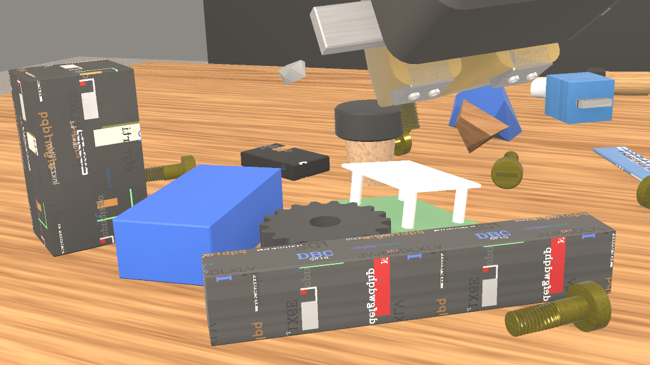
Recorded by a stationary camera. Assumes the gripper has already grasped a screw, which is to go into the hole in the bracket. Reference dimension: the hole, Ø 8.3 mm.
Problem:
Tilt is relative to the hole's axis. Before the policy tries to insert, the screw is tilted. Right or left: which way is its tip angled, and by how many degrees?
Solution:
Right, 15 degrees
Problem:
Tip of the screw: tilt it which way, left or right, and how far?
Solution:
15° to the left
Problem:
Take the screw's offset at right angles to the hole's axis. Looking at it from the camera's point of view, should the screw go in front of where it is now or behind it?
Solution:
behind
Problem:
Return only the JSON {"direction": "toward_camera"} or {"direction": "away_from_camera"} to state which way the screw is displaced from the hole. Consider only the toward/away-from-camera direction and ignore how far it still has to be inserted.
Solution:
{"direction": "toward_camera"}
